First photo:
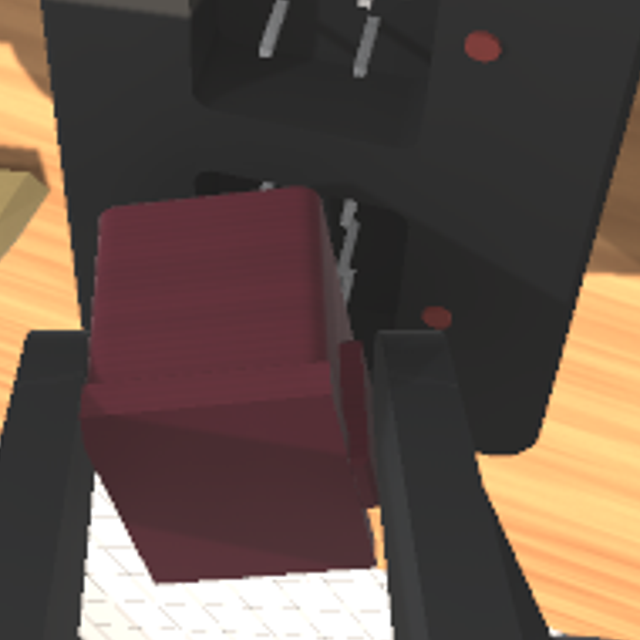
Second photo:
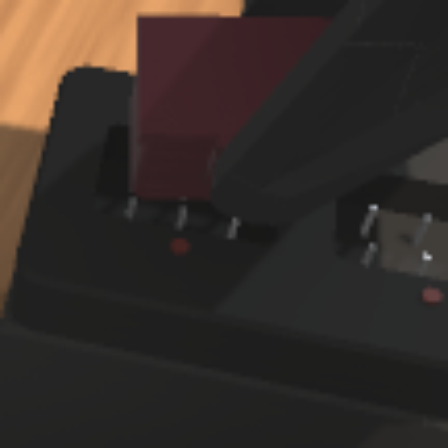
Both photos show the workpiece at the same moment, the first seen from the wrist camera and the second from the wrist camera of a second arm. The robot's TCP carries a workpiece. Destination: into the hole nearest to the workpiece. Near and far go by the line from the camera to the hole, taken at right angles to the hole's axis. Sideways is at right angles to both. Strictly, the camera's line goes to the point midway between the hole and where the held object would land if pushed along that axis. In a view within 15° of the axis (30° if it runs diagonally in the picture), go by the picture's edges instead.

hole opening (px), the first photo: (295,282)
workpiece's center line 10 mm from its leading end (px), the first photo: (234,419)
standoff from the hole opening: 3.1 mm
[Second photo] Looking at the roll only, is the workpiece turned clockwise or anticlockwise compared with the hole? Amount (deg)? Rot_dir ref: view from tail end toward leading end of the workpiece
10 degrees anticlockwise
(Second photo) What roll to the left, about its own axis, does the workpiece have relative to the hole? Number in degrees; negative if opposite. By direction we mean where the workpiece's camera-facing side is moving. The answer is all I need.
-10
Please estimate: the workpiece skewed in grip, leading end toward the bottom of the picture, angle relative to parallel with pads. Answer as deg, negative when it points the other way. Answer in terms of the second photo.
0
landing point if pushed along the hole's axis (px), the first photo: (246,248)
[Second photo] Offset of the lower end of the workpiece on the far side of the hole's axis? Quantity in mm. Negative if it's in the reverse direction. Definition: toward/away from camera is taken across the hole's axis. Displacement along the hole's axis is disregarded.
3.9
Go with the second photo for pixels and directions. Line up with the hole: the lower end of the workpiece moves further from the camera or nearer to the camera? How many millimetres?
3.9 mm nearer
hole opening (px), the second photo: (189,182)
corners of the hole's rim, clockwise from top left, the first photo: (193,166), (410,213), (387,386), (198,341)
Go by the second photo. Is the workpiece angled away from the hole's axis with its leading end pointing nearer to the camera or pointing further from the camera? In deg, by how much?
15 degrees further
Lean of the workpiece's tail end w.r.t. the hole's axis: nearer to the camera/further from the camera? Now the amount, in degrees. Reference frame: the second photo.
15 degrees nearer
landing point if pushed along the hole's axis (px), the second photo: (216,164)
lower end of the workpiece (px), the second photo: (221,146)
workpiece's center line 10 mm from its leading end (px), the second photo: (236,101)
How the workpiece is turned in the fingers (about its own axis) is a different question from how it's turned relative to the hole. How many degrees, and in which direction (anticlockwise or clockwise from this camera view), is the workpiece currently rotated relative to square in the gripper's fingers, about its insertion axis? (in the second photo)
10°, anticlockwise
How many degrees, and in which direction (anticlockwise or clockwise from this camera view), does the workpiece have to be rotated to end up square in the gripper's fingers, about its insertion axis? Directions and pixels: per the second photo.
10°, clockwise
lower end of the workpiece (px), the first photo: (234,284)
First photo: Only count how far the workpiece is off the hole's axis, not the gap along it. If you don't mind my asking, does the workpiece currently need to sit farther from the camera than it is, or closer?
farther
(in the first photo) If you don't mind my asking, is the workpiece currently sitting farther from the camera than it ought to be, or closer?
closer
